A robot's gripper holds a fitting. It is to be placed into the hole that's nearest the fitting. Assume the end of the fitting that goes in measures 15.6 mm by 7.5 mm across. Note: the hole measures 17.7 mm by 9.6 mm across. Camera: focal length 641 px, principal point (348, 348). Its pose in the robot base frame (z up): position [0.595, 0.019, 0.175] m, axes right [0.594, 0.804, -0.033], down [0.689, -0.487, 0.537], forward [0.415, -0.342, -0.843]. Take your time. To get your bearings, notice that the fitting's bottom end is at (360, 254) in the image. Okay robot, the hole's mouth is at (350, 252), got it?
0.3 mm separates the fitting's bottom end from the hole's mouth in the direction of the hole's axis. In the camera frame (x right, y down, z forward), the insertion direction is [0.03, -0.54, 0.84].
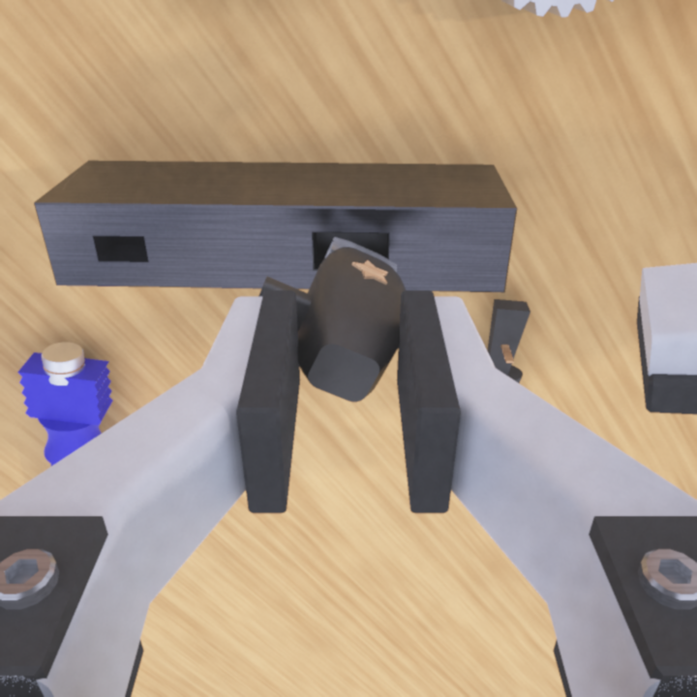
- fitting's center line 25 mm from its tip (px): (353, 302)
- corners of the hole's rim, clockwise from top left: (312, 232), (388, 233), (387, 271), (314, 270)
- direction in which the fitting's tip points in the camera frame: [0.07, -0.52, 0.85]
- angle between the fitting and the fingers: 5°
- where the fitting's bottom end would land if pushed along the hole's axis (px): (360, 253)
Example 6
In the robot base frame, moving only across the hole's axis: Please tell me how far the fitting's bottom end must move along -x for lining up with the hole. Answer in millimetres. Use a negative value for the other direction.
+1.7
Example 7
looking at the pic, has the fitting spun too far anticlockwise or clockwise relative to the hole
clockwise
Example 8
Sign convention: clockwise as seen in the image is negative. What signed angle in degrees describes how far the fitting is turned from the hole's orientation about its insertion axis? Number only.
-24
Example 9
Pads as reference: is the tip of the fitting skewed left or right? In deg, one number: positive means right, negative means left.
+4
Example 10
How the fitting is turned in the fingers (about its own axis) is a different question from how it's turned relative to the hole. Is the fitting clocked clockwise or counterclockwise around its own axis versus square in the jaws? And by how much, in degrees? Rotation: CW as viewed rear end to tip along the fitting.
24° clockwise
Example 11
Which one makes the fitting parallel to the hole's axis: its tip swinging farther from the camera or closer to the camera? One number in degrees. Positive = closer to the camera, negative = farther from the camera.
+1
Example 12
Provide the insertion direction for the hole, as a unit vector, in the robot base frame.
[0.00, 0.00, -1.00]
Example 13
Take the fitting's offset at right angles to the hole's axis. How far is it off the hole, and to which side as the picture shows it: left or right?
2.4 mm to the right
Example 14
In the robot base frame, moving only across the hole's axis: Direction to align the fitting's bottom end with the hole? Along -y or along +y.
-y
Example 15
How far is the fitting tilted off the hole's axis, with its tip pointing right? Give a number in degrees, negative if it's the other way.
+2
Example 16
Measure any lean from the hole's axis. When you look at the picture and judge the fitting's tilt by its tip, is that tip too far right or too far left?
The tip is too far right.
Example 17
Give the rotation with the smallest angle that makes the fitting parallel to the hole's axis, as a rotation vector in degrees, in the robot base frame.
[-1, 2, 0]
